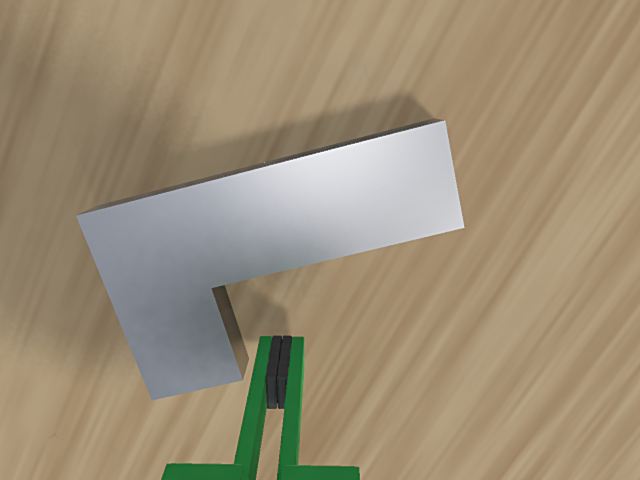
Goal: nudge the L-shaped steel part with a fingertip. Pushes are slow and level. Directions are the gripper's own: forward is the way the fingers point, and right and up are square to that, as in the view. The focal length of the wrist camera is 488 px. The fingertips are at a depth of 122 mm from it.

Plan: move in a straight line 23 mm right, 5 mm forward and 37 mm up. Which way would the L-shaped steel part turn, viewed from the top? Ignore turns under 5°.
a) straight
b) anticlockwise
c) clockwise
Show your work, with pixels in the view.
The push goes from (282, 349) to (381, 205).
In the view, it goes mostly up.
The center of mass is at (251, 245).
The push's line passes right of the center of mass.
Pushing up, right of the center of mass, turns it counterclockwise.
Answer: b

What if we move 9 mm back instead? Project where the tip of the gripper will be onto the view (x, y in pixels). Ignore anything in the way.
(279, 373)

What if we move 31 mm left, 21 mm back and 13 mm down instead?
(138, 454)

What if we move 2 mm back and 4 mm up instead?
(281, 340)

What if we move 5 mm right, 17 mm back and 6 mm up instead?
(300, 375)
